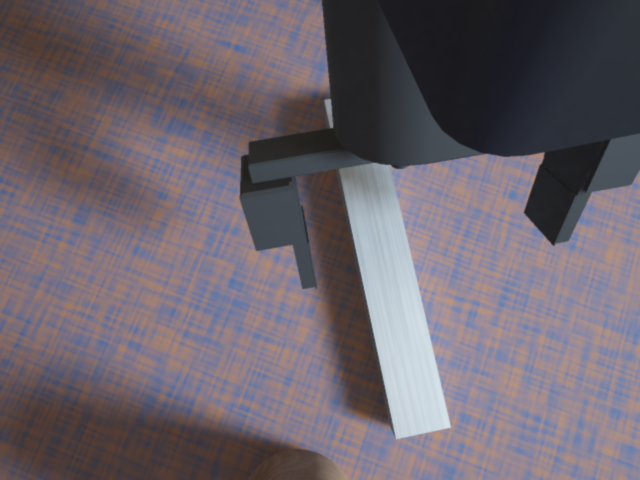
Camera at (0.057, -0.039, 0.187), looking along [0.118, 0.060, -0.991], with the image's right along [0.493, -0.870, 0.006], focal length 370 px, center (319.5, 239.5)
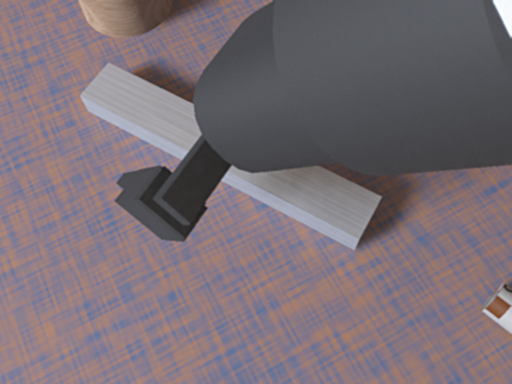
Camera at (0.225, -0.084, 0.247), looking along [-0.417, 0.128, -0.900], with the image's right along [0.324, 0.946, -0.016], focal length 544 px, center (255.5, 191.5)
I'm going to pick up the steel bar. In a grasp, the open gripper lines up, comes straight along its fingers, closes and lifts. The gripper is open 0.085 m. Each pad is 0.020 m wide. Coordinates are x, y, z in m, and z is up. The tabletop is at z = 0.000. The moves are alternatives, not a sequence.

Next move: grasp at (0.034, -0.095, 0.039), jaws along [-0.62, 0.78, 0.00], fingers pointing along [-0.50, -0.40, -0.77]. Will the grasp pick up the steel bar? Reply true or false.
false

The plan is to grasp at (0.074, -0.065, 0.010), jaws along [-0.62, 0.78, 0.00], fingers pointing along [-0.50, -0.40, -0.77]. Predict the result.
It's held firmly, and lifts cleanly.

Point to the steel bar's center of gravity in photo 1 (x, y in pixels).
(381, 255)

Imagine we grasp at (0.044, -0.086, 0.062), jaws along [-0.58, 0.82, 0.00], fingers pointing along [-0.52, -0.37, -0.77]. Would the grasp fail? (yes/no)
yes

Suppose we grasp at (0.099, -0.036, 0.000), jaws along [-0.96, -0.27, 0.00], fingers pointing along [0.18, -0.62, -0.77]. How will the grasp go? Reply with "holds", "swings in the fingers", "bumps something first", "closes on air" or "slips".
bumps something first
